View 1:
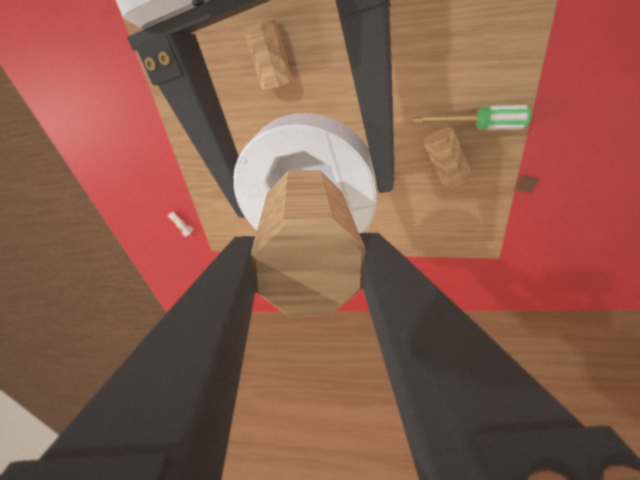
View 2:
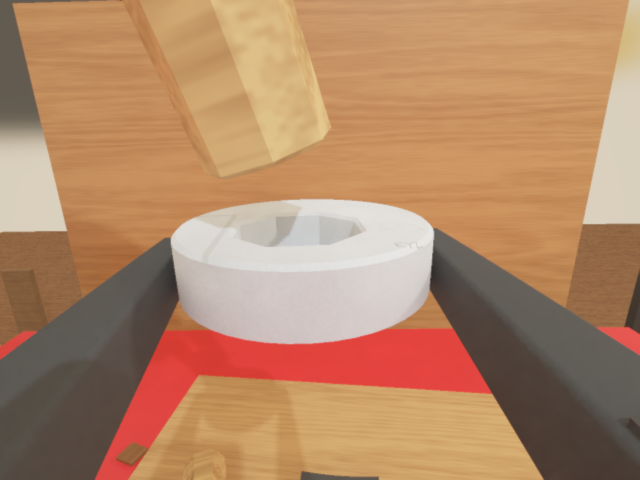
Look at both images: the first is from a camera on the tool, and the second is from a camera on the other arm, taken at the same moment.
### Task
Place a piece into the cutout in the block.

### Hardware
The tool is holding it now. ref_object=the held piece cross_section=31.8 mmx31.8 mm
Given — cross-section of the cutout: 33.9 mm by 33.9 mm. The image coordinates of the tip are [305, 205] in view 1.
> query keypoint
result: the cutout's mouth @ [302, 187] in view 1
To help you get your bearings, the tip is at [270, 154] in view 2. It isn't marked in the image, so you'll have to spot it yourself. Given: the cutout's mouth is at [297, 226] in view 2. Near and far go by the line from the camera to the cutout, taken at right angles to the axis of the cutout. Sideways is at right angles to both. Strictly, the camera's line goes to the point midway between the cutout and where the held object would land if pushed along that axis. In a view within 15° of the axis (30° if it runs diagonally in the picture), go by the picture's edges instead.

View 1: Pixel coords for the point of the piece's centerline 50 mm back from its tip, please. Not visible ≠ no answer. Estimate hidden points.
[308, 258]

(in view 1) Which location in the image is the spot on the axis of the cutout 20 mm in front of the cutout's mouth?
[291, 209]

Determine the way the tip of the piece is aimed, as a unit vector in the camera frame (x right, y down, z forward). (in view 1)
[-0.06, -0.41, 0.91]

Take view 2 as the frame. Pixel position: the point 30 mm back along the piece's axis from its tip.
[220, 25]

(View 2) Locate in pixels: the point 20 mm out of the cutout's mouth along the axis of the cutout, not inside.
[294, 151]

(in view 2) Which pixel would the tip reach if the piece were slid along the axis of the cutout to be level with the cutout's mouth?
[274, 227]

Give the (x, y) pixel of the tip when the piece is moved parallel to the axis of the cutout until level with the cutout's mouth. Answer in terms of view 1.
[314, 184]

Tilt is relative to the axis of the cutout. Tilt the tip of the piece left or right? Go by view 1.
Right

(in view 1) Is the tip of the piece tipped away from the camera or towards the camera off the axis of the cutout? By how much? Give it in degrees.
away, 18°

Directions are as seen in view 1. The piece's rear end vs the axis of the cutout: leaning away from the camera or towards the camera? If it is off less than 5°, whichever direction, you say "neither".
towards

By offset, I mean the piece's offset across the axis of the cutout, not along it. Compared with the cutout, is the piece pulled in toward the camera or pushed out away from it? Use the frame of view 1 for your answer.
Pulled in

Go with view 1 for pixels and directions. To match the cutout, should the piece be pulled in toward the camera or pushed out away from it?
Pushed out

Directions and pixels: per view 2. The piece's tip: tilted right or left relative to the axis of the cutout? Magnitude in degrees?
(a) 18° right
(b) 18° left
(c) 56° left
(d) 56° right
a

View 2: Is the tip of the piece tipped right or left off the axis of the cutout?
right

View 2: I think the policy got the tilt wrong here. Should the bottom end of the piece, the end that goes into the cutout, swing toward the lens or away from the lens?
toward

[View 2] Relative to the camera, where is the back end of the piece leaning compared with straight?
Toward the camera
